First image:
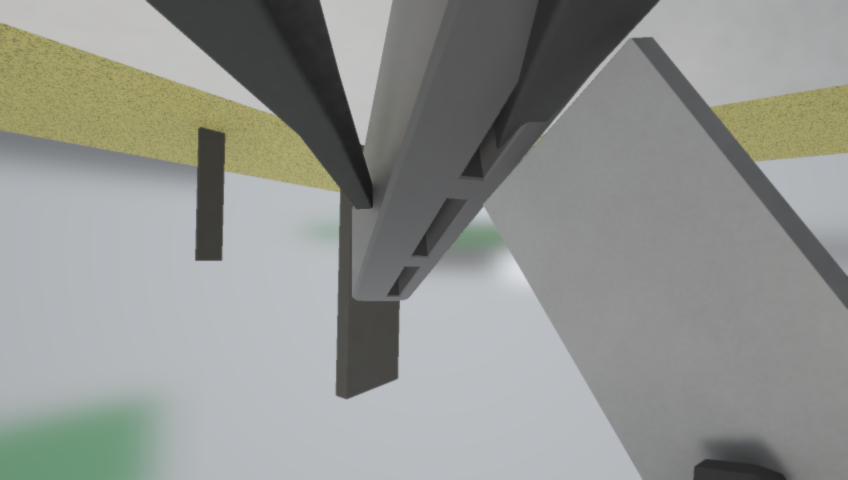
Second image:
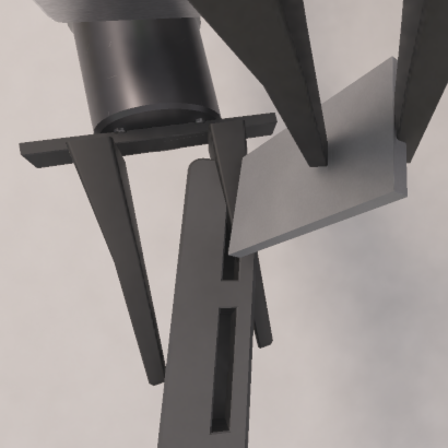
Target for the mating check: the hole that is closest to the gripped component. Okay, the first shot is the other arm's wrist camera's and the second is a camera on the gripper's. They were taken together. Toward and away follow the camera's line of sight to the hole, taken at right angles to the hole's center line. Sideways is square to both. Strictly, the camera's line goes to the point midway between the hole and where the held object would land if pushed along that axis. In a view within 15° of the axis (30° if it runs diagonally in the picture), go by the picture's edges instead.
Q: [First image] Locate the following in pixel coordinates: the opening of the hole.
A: (511, 120)
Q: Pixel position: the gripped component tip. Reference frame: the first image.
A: (546, 140)
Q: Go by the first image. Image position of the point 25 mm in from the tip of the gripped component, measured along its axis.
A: (616, 246)
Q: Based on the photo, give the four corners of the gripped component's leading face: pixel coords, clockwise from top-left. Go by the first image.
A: (630, 36), (651, 35), (499, 198), (482, 204)
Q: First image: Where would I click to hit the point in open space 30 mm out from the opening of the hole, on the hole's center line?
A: (535, 240)
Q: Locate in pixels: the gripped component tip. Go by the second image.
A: (241, 205)
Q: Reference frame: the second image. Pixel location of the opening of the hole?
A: (233, 228)
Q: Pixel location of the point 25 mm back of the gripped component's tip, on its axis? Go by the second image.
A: (271, 190)
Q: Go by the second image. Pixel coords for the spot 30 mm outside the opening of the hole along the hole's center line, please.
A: (239, 208)
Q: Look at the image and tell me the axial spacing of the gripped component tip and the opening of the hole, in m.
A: 0.0112
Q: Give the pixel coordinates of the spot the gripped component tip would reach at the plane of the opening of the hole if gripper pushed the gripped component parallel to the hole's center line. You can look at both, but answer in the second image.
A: (239, 212)
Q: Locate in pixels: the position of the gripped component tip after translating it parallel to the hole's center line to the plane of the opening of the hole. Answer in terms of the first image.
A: (536, 97)
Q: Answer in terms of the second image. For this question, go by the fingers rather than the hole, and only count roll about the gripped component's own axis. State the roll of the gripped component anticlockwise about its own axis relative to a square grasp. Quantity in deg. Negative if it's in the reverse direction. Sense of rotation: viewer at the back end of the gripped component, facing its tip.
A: -5
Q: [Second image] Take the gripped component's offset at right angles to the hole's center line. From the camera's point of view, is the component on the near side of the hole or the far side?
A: The far side.
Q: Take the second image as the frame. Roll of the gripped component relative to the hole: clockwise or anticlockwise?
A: clockwise
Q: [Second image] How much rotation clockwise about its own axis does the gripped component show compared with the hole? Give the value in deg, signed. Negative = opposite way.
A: 5
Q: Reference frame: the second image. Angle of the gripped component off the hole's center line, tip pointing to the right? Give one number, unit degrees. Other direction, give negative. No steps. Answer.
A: -23
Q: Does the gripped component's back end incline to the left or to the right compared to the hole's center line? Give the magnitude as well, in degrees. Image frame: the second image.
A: 23° right
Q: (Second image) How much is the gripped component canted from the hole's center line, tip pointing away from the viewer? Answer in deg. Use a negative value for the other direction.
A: -5
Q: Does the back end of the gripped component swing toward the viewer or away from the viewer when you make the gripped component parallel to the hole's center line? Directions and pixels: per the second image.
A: toward
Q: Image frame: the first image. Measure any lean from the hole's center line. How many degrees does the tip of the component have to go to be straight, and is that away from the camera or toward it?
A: 14°, away from the camera
